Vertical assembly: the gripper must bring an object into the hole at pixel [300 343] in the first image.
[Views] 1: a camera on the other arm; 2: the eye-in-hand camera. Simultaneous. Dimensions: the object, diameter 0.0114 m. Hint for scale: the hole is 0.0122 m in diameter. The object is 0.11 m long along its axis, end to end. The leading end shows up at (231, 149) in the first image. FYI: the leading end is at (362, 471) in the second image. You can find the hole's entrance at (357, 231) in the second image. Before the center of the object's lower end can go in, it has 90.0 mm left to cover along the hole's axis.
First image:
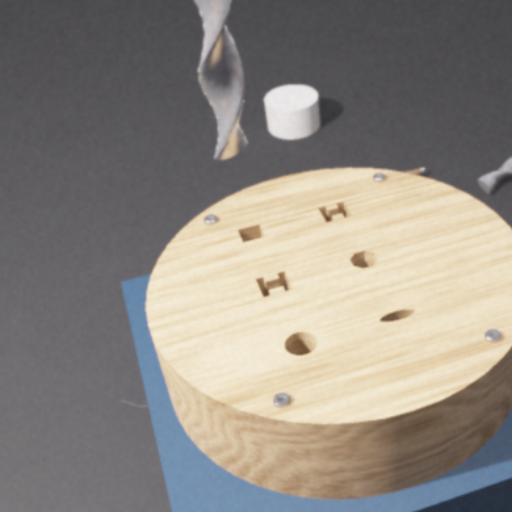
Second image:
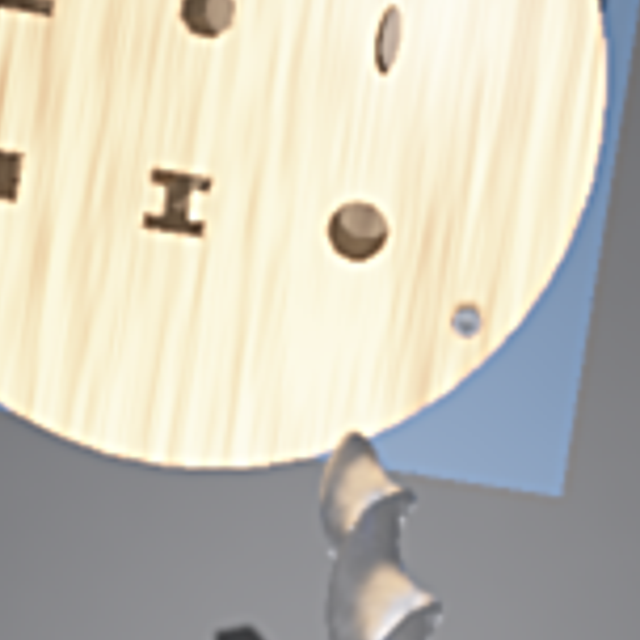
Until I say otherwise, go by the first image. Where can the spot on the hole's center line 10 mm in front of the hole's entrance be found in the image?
(298, 323)
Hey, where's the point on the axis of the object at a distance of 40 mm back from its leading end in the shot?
(212, 14)
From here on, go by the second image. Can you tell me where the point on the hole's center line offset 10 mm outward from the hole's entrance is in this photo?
(354, 240)
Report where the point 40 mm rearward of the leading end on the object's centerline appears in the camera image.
(385, 613)
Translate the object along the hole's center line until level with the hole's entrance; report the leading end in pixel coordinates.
(393, 310)
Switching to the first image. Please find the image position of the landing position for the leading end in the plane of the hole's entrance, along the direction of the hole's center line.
(270, 372)
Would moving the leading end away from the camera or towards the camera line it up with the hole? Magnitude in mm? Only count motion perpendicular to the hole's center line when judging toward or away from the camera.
away, 11.6 mm
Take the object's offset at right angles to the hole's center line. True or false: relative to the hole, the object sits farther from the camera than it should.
False
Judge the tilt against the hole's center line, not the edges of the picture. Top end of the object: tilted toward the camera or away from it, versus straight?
Toward
